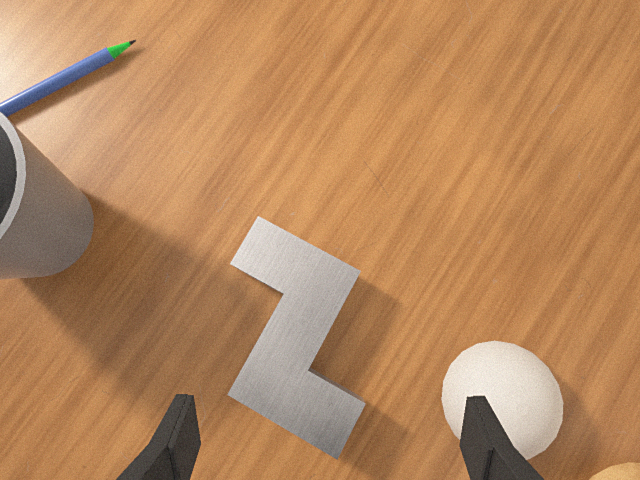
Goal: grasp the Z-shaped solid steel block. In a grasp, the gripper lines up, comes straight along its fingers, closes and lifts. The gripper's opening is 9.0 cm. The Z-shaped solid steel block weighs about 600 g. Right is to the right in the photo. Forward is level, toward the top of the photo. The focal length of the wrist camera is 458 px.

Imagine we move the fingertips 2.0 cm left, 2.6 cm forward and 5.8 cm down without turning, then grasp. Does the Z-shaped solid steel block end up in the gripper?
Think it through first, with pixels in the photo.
Open fingertips: (194, 338) and (382, 338)
Their height above the table: 2.0 cm
Way in: clear.
The fingers overlap it by 0.7 cm from their tips.
They meet a corner or a slope.
That's too steep for friction to hold.
Answer: No

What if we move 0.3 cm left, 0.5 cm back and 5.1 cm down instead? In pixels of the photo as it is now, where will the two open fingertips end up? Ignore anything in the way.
(223, 409) and (424, 410)

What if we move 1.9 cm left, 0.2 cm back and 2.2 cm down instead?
(164, 414) and (395, 416)

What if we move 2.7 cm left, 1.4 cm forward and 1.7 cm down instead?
(142, 372) and (377, 373)

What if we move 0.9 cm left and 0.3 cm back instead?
(170, 428) and (435, 430)

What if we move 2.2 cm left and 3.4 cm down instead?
(168, 403) and (385, 404)
